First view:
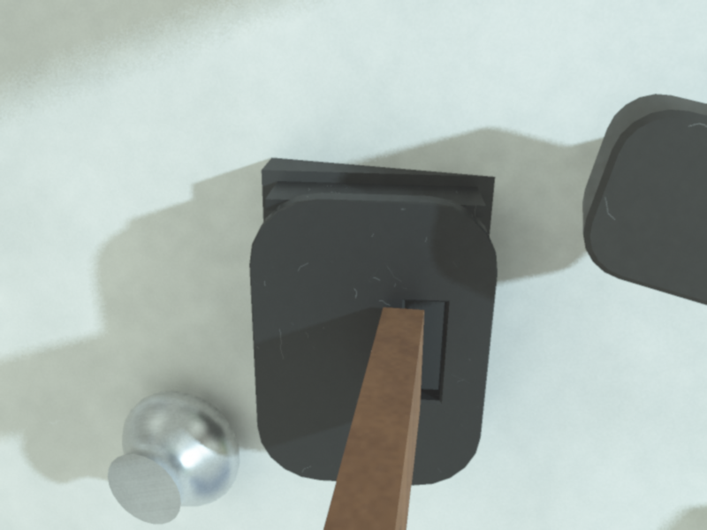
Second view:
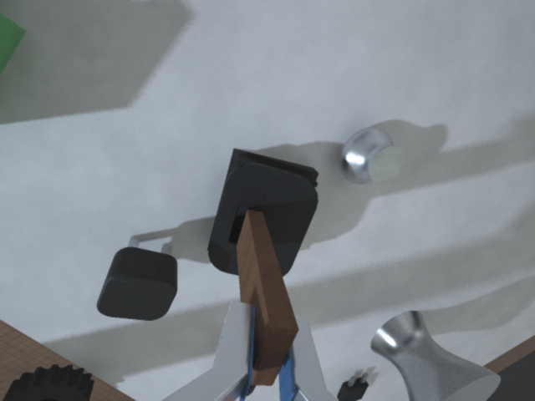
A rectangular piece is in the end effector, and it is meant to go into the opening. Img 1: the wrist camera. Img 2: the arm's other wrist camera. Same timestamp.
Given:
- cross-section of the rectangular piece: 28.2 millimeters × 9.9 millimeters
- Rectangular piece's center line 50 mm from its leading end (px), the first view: (378, 492)
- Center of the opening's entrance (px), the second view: (241, 226)
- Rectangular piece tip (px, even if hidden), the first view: (402, 357)
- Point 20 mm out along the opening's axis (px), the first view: (425, 396)
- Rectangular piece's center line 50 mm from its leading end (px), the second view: (258, 282)
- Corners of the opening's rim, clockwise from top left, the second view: (239, 204), (255, 208), (243, 245), (228, 242)
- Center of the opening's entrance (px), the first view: (422, 353)
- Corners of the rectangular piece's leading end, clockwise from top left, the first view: (388, 310), (419, 312), (415, 402), (386, 399)

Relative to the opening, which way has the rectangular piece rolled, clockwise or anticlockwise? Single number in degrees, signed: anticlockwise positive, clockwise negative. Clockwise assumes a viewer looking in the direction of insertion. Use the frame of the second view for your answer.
1

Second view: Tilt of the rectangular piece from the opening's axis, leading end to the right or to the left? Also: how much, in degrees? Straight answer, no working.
Left, 5°

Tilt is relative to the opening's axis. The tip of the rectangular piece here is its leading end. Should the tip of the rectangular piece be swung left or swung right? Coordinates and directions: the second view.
It should be swung right.
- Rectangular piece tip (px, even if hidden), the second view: (249, 229)
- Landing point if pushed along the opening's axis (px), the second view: (249, 227)

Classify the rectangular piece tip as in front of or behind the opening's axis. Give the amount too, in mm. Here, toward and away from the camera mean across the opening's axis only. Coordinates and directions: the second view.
Behind, 1.0 mm

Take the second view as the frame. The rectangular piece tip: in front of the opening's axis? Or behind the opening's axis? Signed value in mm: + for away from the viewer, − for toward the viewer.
1.0
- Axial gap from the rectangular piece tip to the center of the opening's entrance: 2.1 mm

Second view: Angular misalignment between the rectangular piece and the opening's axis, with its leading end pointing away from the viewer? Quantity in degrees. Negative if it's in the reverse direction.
-1
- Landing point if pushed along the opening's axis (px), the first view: (402, 353)
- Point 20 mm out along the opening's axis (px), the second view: (240, 242)
